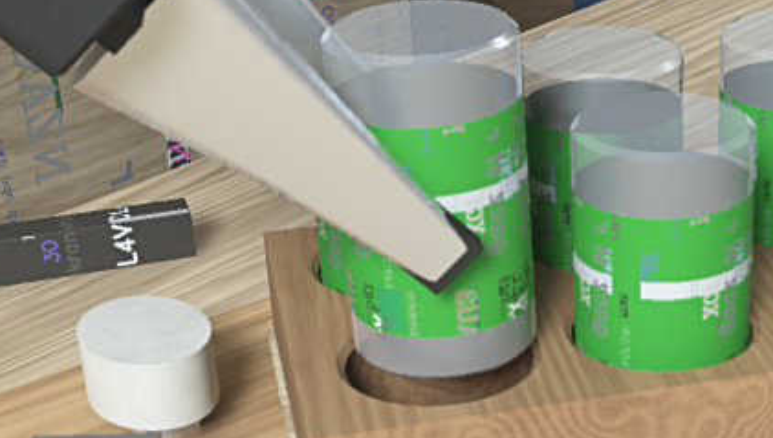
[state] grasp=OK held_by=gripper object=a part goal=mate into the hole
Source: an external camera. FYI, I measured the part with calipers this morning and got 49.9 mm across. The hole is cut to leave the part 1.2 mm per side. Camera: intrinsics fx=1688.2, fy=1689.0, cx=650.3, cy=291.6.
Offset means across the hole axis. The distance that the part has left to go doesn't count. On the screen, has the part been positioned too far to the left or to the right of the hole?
It has been positioned too far to the right.
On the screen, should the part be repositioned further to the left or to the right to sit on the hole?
It should be repositioned further to the left.
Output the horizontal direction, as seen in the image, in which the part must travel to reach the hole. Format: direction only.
left
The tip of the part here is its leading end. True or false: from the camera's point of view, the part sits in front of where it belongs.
False
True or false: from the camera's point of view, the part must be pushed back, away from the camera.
False
